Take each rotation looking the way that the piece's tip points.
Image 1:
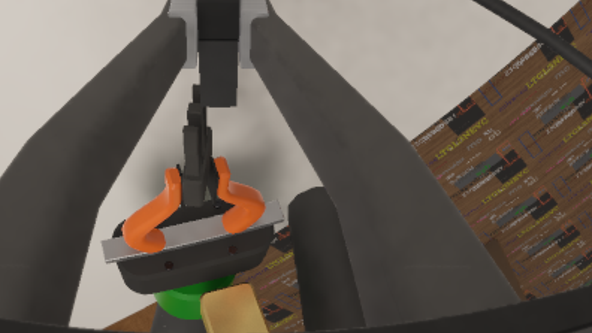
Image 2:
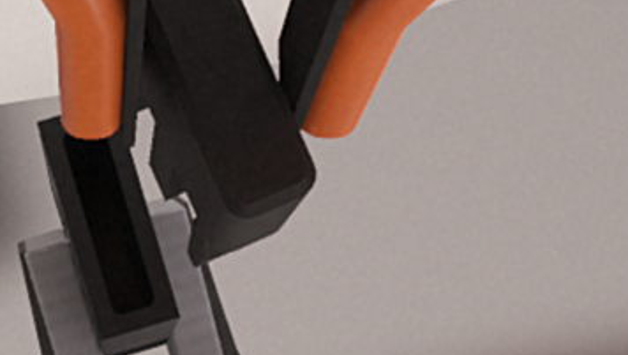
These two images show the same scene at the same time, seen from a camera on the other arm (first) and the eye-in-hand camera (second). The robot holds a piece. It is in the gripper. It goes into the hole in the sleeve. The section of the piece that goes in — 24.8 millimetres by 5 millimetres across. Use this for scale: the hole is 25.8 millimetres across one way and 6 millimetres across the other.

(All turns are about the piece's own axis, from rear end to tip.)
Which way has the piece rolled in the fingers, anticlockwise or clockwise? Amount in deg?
Anticlockwise, 24 degrees

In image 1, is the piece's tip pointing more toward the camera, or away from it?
Toward
